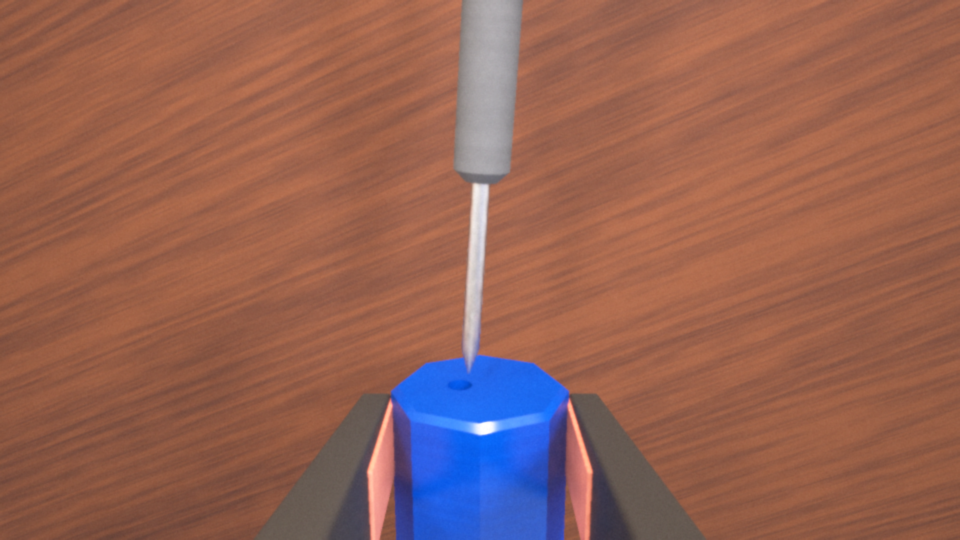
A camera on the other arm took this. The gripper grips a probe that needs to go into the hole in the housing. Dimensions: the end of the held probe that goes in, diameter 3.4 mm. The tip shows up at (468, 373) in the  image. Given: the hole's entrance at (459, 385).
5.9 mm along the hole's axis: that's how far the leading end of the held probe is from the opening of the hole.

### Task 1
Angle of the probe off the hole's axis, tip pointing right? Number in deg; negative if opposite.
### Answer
-4
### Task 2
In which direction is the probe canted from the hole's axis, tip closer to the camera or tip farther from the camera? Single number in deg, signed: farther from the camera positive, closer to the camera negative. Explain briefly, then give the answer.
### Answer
If it were straight, the probe would be seen about 67° from end-on
It's seen about 65° from end-on
Its rear end leans 67 - 65 = 2° closer to the camera, so its tip points farther from the camera
Answer: 2
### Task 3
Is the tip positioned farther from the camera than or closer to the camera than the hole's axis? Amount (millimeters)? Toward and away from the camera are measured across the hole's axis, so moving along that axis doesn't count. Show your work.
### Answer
Tip at (468, 373), hole at (459, 385)
Gap along the axis ≈ 5.9 mm
Pushed straight in, it lands at (468, 401)
Its miss has a component of 16.6 px closer to the camera
Scale that way ≈ 2.15 px/mm
Offset = 16.6 / 2.15 = 7.7 mm
Answer: Closer, 7.7 mm
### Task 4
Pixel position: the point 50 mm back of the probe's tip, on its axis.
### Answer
(485, 102)
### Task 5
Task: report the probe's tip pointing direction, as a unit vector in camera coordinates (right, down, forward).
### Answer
[-0.06, 0.96, 0.29]
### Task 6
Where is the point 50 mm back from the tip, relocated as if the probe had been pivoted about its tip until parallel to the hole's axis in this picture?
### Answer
(467, 101)
